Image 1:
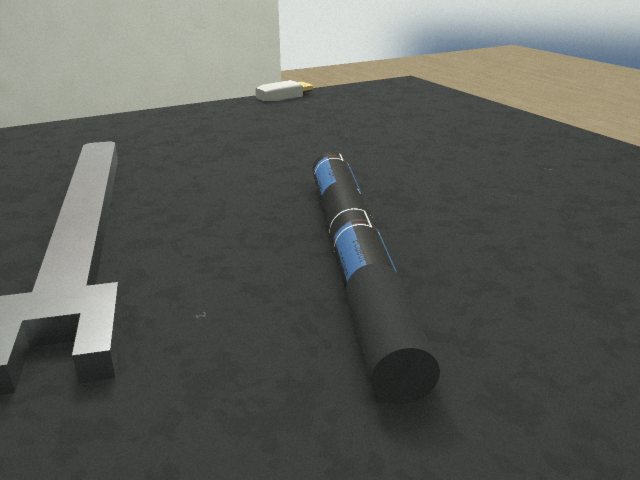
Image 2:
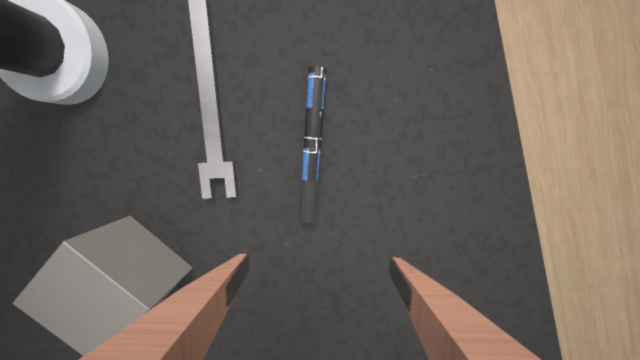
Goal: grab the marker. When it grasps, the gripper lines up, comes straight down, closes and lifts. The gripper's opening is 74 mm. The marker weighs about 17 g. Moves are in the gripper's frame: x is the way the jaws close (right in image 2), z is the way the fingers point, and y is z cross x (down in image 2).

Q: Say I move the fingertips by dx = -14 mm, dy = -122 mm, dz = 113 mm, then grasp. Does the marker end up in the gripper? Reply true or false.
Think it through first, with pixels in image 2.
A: Open fingertips: (267, 75) and (348, 77)
Their height above the table: 5 mm
Way in: clear.
The fingers overlap it by 11 mm from their tips.
Width at the pads: 15 mm
Once gripped, the pads press on it head-on.
Weight: about 17 g
Center of mass: (312, 148), 65 mm horizontally from the middle of where it's gripped
The pads can hold that.
Answer: true

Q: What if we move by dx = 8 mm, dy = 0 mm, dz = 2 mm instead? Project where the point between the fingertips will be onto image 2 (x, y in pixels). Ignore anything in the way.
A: (334, 261)

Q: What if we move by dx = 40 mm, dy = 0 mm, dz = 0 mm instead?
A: (394, 265)
